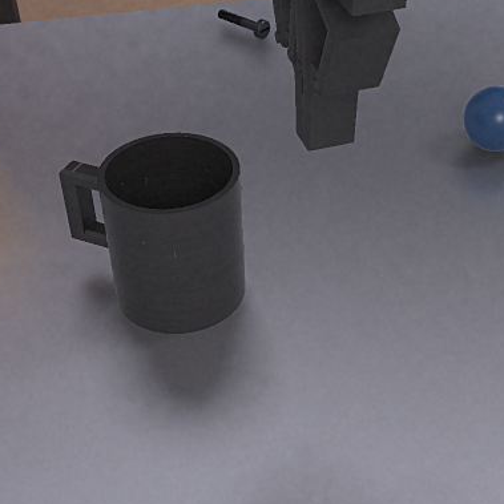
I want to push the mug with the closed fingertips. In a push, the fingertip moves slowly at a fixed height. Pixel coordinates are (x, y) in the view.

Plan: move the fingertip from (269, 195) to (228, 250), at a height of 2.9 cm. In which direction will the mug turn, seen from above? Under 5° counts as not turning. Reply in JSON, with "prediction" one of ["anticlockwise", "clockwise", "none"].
{"prediction": "clockwise"}
